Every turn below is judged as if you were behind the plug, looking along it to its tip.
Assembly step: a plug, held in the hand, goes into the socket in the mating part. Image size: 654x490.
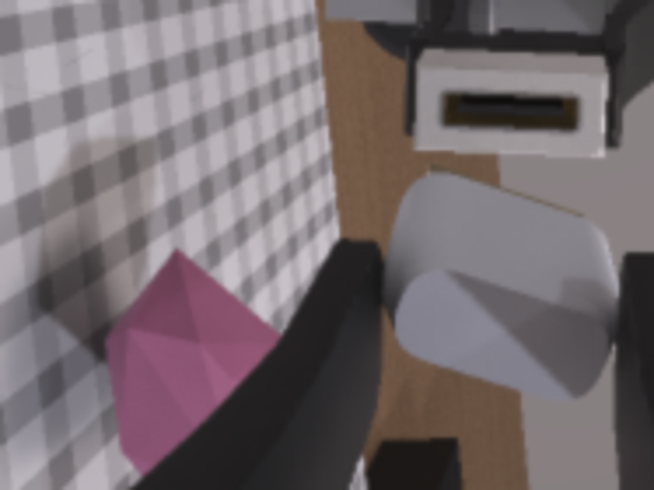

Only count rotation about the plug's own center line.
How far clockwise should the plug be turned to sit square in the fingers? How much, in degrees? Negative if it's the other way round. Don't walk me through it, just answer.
-18

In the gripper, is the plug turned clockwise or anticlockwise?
Clockwise
